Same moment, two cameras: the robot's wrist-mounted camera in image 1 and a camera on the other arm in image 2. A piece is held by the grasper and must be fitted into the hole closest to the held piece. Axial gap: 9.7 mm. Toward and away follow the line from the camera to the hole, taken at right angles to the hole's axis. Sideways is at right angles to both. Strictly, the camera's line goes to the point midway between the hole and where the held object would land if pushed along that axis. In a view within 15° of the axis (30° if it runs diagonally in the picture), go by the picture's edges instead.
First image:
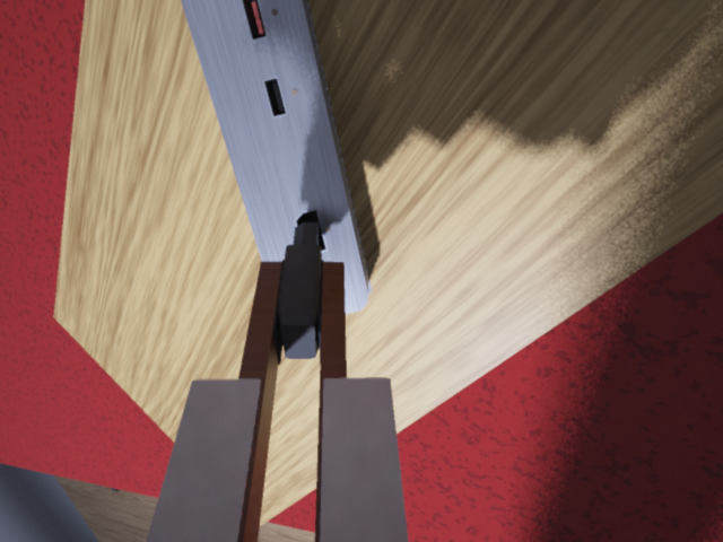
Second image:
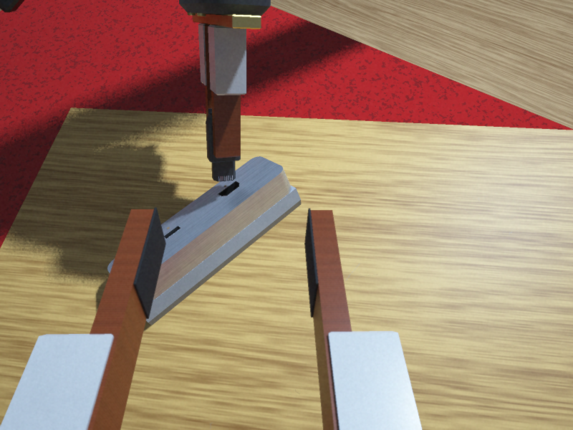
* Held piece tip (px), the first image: [307, 238]
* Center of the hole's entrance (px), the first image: [310, 232]
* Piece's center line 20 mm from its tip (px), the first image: [304, 276]
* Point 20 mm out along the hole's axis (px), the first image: [302, 246]
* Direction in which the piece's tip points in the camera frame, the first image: [-0.03, -0.71, 0.70]
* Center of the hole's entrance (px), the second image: [230, 189]
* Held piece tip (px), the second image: [224, 179]
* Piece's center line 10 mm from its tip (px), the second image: [224, 166]
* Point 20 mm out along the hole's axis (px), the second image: [218, 168]
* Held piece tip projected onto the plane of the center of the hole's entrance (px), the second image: [229, 189]
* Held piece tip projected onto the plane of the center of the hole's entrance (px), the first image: [310, 232]
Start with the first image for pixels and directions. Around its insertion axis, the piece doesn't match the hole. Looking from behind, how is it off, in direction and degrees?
Clockwise by 14.8°
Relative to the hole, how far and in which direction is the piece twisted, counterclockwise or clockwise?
It's twisted 14.8° clockwise.
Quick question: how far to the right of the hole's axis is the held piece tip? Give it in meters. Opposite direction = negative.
0.000
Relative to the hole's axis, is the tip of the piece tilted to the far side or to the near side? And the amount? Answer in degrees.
20.6° to the near side
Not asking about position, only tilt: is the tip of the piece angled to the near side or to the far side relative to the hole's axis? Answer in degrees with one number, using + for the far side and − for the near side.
-20.6
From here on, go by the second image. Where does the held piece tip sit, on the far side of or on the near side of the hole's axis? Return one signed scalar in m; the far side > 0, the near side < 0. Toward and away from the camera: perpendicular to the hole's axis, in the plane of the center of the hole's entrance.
0.000
